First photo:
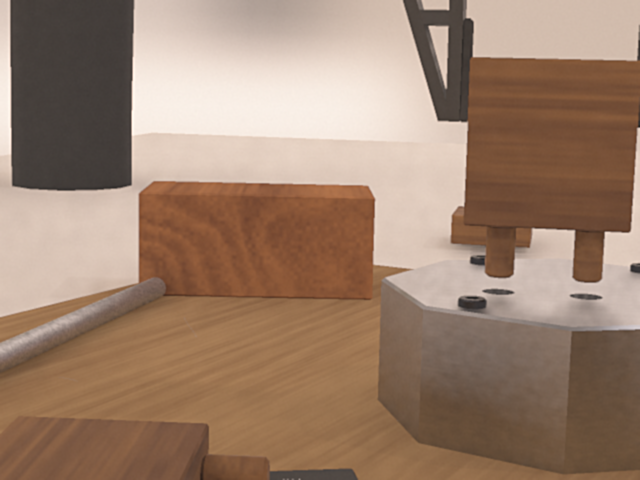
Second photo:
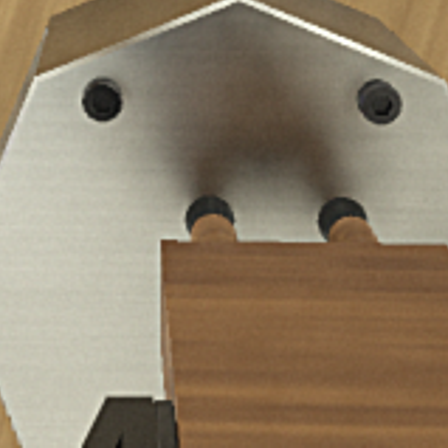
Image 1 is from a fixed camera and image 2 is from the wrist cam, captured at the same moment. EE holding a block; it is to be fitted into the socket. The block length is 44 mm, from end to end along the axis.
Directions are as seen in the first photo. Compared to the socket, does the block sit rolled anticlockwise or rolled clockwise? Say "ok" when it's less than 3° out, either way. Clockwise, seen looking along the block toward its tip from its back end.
ok

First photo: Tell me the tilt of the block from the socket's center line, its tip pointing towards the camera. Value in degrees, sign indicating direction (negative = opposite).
0
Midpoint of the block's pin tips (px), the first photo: [542, 278]
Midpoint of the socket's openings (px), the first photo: [542, 294]
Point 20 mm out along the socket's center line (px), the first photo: [547, 195]
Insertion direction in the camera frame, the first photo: [-0.02, 0.99, 0.15]
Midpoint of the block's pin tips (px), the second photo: [281, 235]
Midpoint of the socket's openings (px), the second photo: [276, 221]
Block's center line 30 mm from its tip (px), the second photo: [354, 436]
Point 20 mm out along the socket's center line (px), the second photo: [315, 330]
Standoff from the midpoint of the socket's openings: 3.2 mm
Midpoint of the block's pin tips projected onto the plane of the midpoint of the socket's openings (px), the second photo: [276, 221]
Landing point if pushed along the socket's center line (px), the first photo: [542, 294]

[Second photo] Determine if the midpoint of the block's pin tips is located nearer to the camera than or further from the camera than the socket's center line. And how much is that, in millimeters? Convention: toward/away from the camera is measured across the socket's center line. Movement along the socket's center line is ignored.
0.0 mm
